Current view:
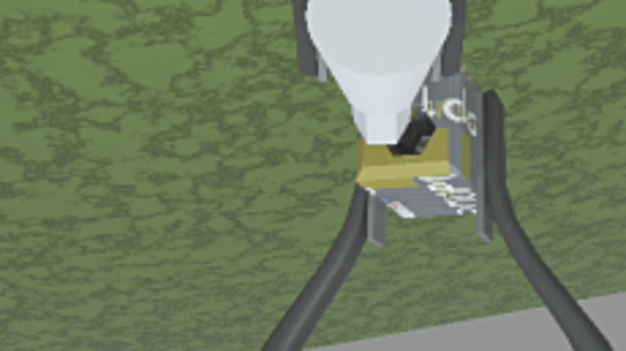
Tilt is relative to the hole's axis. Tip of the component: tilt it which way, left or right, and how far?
19° to the right
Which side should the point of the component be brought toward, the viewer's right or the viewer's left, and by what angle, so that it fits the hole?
The viewer's right, 19°
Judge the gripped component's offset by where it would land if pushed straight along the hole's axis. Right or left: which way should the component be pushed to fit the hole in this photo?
It should be pushed to the right.
